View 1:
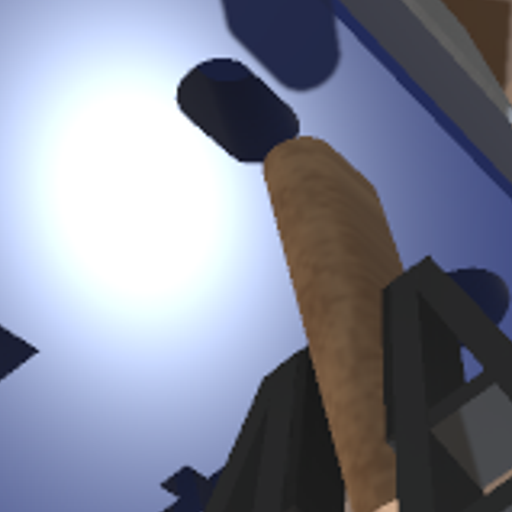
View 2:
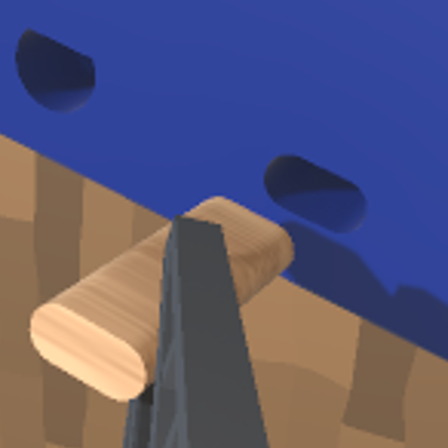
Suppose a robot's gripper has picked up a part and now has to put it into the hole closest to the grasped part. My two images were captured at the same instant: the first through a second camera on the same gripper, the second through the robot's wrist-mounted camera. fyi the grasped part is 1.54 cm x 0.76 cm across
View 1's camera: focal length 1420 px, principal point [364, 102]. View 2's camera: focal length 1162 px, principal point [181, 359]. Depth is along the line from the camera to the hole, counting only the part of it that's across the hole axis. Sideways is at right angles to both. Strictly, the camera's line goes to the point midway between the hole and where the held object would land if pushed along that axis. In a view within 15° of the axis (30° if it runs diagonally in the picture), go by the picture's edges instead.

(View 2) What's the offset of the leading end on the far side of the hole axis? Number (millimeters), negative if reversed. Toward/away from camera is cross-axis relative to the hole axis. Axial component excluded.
5.4
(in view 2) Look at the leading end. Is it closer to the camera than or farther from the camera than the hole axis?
farther
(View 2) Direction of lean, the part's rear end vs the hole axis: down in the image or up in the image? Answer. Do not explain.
up
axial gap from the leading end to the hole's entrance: 12.4 mm
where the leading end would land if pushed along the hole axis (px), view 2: [278, 203]
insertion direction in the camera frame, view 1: [-0.27, -0.57, 0.78]
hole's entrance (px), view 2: [314, 194]
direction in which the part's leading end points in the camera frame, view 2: [0.46, -0.39, 0.80]
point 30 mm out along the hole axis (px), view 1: [306, 301]
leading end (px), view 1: [321, 184]
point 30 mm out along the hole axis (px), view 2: [229, 280]
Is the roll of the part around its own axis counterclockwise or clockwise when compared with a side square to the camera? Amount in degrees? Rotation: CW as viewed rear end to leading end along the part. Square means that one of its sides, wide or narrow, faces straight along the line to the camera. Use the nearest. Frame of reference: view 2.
counterclockwise, 29 degrees
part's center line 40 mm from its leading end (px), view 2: [98, 344]
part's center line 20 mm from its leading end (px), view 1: [366, 331]
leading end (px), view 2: [244, 235]
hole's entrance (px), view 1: [239, 112]
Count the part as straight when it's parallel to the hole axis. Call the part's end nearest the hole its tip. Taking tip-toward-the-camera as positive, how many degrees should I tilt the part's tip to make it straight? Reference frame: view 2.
3 degrees
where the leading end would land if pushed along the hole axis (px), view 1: [293, 114]
